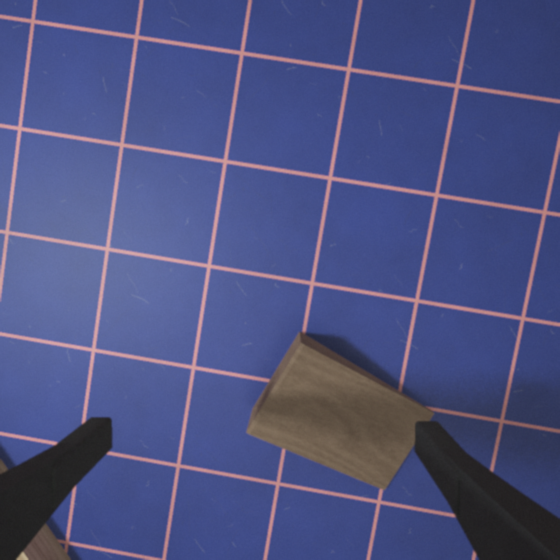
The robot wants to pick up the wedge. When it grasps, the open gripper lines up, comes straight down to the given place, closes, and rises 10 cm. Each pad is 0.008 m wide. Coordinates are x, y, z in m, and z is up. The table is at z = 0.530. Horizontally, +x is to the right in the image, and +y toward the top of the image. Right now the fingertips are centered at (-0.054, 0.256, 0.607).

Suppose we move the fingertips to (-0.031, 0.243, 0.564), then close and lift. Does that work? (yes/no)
no
